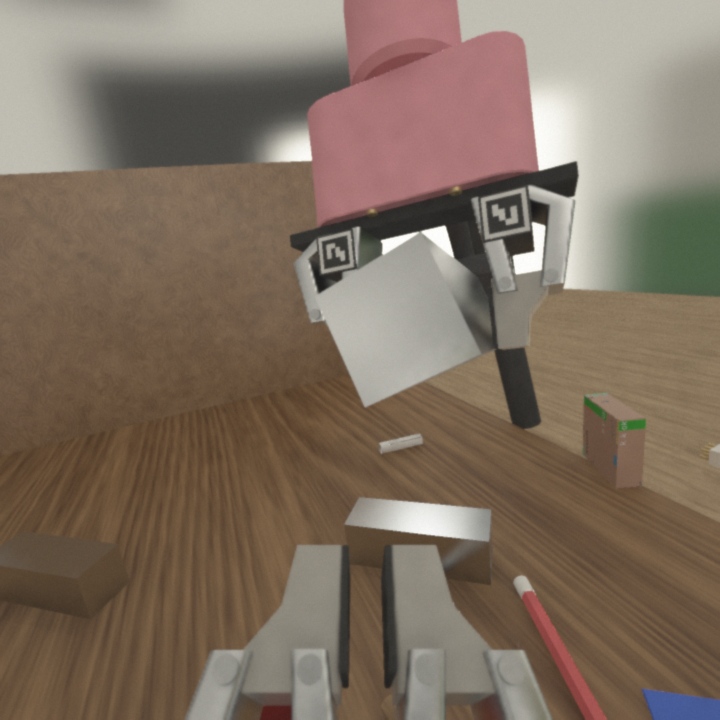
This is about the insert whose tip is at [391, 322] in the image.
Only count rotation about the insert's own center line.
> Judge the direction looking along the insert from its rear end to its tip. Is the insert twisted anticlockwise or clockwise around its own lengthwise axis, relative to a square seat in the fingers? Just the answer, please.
Clockwise

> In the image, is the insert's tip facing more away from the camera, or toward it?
Toward

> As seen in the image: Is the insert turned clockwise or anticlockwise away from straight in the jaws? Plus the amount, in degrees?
19.2° anticlockwise

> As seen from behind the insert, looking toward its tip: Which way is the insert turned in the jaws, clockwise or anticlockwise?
Clockwise
